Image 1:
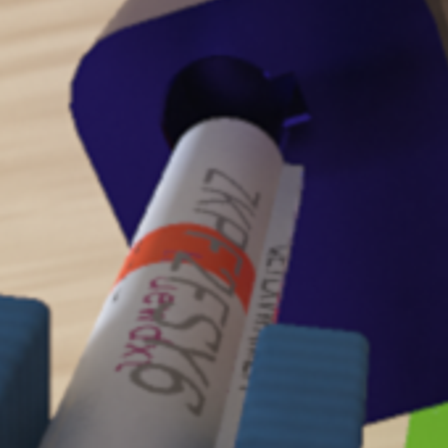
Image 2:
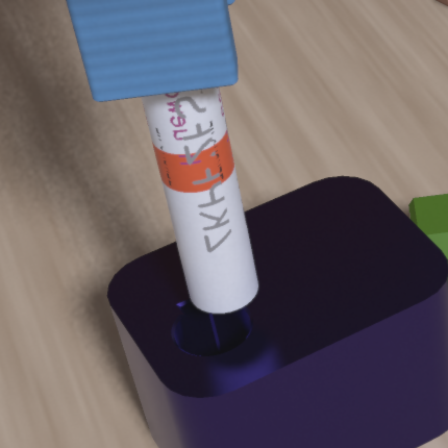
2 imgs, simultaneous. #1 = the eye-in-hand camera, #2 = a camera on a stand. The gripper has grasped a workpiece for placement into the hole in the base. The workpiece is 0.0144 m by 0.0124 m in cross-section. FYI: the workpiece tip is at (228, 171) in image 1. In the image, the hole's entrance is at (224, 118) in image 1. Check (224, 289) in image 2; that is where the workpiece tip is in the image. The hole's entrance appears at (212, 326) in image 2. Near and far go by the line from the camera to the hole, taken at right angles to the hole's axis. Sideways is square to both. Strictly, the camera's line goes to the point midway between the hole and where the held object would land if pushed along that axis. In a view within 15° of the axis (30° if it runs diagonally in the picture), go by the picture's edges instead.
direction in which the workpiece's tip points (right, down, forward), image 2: [0.09, 0.72, 0.69]

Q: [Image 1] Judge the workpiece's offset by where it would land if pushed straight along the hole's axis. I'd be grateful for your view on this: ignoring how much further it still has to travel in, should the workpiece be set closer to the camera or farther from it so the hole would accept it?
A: closer

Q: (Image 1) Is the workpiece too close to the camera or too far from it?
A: Too far
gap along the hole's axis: 7.3 mm
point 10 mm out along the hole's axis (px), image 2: (202, 286)
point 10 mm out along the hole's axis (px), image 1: (214, 149)
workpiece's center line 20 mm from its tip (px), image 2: (205, 203)
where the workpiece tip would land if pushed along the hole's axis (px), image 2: (231, 318)

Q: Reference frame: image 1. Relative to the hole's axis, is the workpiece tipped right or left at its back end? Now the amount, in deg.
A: 1° left

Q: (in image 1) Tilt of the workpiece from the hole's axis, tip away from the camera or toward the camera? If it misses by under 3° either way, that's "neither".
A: neither

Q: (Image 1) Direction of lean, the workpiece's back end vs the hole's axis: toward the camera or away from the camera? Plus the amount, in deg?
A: 1° away
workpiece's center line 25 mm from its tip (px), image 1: (194, 272)
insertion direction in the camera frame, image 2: [0.11, 0.72, 0.68]

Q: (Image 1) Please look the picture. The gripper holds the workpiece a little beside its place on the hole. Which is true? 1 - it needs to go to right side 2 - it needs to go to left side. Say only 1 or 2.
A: 2

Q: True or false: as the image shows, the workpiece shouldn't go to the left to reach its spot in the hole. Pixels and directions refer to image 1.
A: False
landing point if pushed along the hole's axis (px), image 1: (235, 148)
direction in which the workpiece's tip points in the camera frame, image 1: [-0.01, -0.44, 0.90]

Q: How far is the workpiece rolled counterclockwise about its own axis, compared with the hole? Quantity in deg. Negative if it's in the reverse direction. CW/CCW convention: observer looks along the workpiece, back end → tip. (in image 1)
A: -25

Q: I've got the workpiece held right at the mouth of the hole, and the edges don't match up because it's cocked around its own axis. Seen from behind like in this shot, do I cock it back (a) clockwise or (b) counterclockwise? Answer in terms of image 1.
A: b
